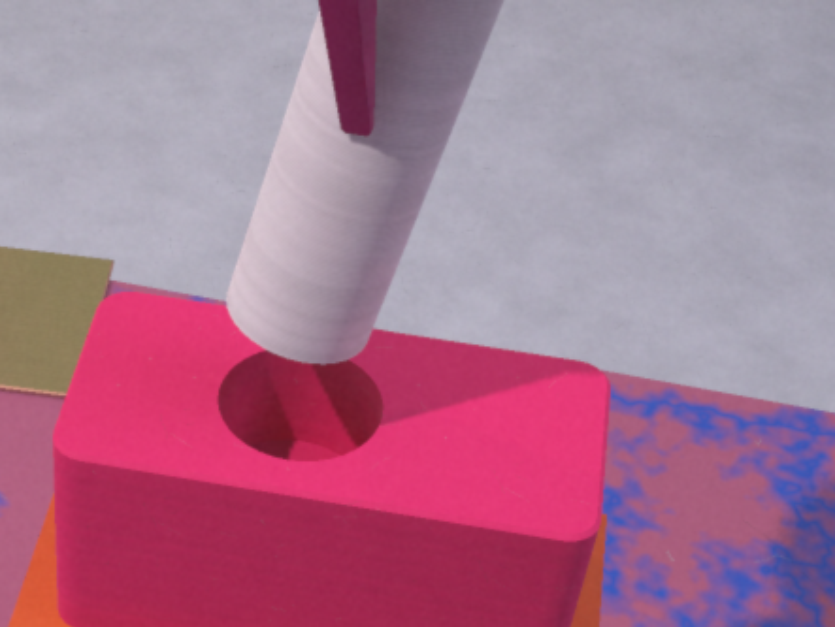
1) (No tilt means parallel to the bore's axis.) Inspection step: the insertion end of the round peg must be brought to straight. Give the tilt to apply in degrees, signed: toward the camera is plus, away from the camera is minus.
-4°
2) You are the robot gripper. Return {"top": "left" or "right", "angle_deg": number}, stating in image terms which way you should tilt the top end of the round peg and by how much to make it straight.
{"top": "left", "angle_deg": 12}
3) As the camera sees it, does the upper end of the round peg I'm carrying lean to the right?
Yes
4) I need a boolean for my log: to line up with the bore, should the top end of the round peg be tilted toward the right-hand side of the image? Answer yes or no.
no
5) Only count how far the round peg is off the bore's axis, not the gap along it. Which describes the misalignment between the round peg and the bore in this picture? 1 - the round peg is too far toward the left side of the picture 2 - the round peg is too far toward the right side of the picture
1
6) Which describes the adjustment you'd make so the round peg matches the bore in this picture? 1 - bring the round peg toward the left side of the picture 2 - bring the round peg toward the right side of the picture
2
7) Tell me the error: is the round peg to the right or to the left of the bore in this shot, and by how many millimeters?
To the left, 2.1 millimeters
